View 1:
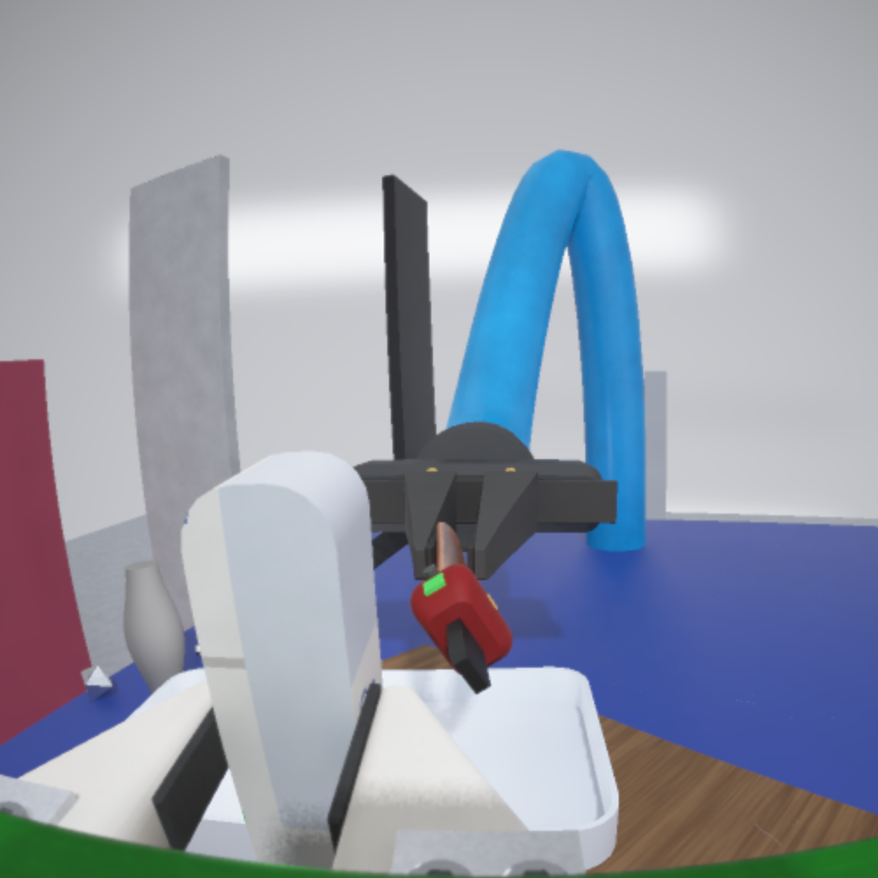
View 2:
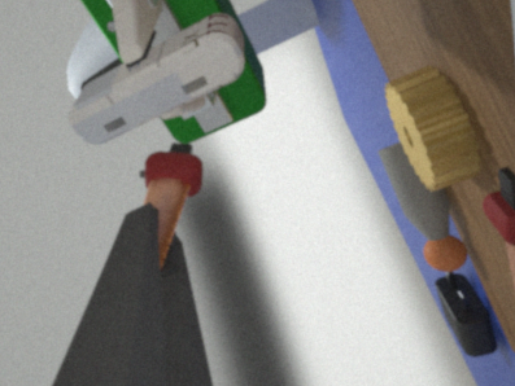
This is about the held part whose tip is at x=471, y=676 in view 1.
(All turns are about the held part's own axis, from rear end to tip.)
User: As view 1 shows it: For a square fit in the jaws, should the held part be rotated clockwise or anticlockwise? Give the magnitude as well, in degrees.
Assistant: 31° clockwise
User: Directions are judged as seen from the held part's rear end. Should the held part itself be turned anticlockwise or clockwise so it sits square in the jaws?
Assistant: anticlockwise
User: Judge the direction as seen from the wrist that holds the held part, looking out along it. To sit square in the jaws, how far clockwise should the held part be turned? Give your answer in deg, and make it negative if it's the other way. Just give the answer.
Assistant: -31
